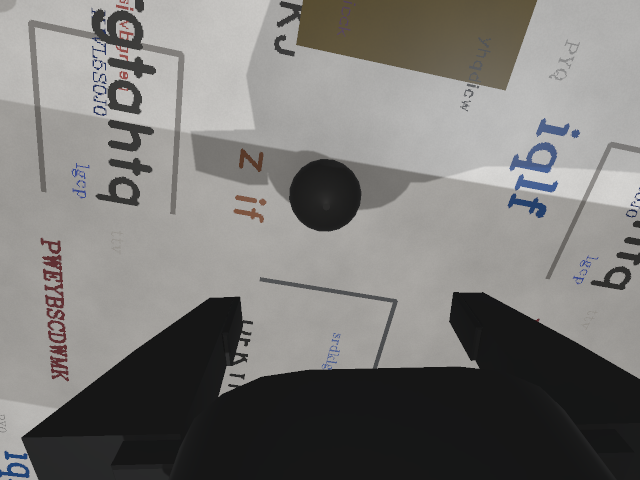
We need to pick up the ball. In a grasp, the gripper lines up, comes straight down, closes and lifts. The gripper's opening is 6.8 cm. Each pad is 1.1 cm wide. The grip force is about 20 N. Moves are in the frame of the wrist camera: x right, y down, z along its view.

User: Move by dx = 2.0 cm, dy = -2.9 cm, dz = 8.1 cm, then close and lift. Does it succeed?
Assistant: No

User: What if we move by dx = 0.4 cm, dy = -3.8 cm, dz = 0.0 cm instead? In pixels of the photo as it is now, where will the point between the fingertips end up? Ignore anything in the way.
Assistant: [358, 191]

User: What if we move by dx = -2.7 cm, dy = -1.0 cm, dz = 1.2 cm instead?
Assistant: [268, 274]

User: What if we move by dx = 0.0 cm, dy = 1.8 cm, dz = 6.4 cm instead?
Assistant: [337, 323]

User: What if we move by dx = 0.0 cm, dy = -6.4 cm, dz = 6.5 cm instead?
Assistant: [337, 154]
